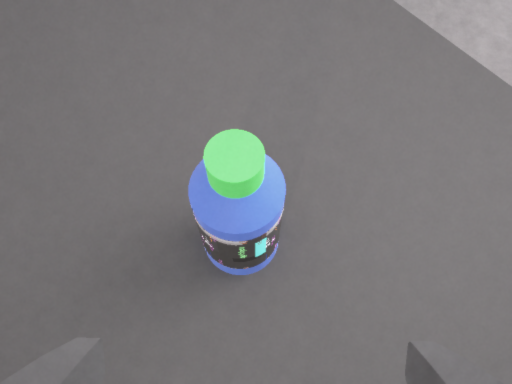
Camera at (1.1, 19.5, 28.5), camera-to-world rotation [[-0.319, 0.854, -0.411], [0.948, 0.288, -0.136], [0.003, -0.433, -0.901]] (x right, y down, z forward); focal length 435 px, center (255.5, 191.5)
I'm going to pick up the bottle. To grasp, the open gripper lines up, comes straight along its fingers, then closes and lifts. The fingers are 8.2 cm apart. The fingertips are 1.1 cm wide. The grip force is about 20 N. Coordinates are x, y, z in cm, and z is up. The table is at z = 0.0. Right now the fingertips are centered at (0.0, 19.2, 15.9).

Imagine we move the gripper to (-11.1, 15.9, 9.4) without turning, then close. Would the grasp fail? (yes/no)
no

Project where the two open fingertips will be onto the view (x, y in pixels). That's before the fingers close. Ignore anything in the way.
(185, 130) and (342, 131)
